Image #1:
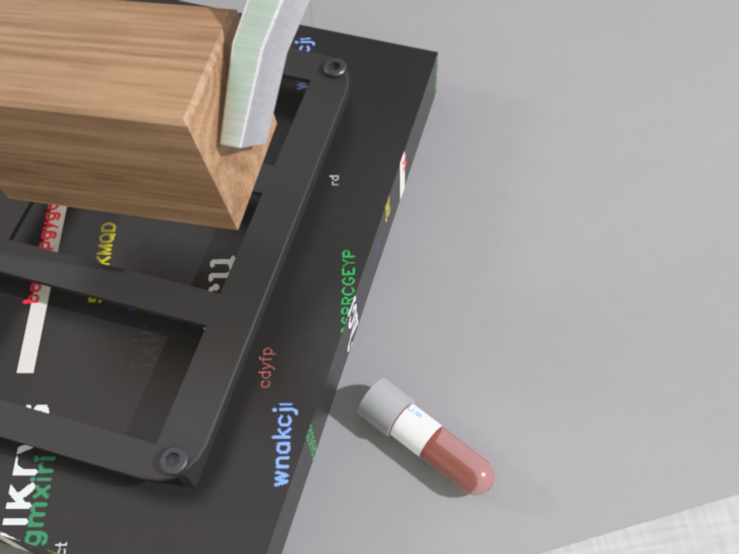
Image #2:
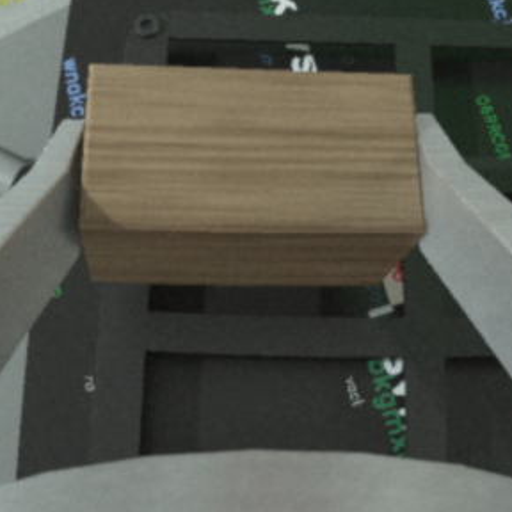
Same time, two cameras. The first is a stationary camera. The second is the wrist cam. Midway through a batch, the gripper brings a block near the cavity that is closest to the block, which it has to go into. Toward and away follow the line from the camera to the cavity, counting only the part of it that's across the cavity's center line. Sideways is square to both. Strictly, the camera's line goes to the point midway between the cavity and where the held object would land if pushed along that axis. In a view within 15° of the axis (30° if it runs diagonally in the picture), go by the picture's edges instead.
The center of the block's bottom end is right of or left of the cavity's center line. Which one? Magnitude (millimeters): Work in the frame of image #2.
left, 9.4 mm
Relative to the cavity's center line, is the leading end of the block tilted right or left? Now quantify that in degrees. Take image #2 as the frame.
left, 6°
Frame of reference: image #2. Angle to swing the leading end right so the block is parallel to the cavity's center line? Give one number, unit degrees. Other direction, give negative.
6
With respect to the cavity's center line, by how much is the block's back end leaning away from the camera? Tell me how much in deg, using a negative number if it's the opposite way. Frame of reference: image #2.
1
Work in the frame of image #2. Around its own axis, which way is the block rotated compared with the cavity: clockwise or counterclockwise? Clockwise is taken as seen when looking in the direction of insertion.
counterclockwise
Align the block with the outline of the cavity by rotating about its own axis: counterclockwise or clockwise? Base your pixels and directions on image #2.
clockwise
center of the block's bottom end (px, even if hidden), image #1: x=144, y=163
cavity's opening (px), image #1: x=136, y=216
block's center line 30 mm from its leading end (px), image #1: x=93, y=76
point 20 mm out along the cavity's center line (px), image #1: x=115, y=172
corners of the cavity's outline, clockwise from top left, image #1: x=61, y=146, x=262, y=193, x=220, y=293, x=8, y=239
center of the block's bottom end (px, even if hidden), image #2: x=235, y=215
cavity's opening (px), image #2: x=277, y=251
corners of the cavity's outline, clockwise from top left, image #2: x=156, y=184, x=401, y=190, x=404, y=318, x=147, y=311
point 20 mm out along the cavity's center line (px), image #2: x=280, y=226
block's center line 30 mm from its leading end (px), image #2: x=250, y=162
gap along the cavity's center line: 26.9 mm
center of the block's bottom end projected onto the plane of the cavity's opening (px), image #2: x=238, y=250
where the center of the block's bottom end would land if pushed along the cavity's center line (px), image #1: x=169, y=223
